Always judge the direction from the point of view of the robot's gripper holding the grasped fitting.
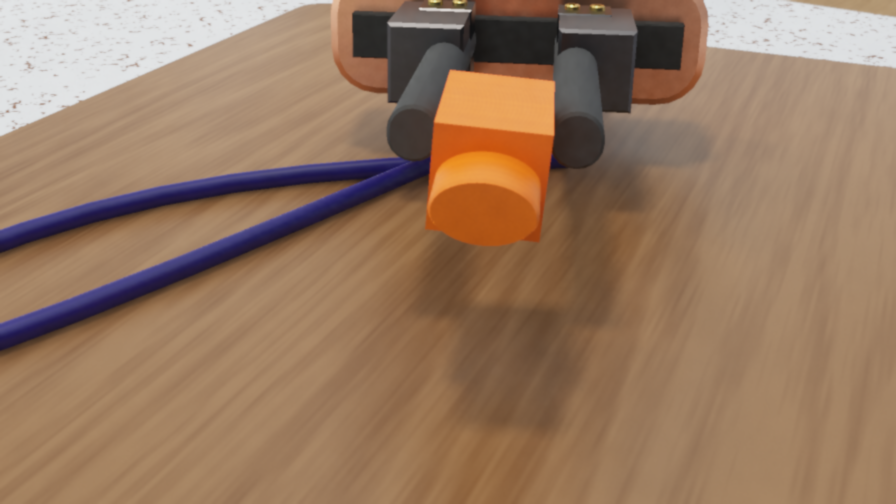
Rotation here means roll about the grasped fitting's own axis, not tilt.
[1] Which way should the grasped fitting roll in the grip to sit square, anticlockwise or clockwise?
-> Clockwise
